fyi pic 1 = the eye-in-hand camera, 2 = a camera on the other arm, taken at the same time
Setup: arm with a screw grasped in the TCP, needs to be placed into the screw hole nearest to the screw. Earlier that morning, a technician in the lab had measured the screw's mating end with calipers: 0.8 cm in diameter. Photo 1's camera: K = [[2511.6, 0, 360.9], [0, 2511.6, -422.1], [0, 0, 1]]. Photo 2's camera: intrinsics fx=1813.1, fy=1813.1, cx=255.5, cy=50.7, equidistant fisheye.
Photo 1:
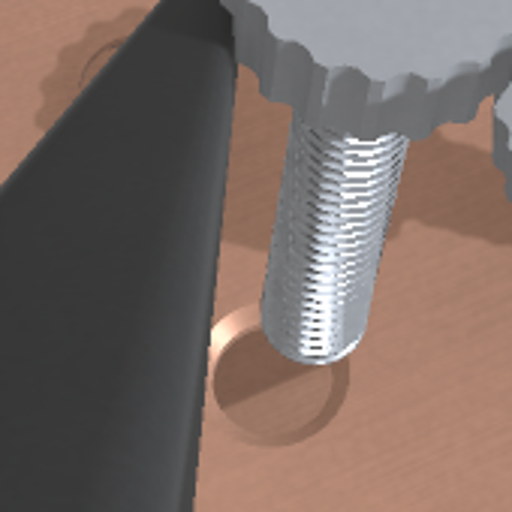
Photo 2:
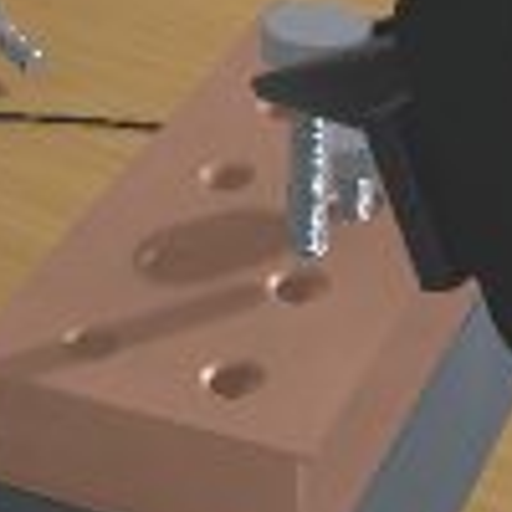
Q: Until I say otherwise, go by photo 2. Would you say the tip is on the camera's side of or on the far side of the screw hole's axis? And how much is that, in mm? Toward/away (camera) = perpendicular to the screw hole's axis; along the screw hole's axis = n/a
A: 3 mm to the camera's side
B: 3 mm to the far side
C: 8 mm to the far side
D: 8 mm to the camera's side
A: B
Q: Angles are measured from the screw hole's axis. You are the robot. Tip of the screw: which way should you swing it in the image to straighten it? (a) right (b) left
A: a
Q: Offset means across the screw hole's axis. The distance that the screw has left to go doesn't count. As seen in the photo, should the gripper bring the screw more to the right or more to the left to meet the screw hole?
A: It should bring it more to the left.
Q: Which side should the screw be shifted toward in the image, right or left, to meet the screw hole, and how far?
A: Left, 2 mm
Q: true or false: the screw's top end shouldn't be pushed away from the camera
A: true
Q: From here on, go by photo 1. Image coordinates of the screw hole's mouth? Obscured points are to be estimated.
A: [271, 372]
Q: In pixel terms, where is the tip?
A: [312, 317]
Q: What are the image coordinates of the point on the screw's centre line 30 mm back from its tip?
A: [357, 94]
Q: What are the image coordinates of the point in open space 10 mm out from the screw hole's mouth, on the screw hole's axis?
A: [267, 307]
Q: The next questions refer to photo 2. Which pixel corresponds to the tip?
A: [305, 247]
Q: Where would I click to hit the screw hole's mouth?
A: [298, 285]
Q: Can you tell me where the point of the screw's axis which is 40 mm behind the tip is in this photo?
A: [314, 56]
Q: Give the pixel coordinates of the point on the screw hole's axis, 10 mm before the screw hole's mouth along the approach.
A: [295, 242]
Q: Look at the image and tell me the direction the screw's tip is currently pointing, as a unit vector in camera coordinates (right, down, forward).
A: [-0.03, 0.90, 0.44]
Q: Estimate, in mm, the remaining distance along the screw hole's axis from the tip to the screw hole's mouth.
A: 7 mm
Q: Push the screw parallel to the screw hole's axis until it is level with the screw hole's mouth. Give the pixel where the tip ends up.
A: [307, 276]
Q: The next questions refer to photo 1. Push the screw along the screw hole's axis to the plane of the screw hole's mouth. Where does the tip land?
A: [314, 361]
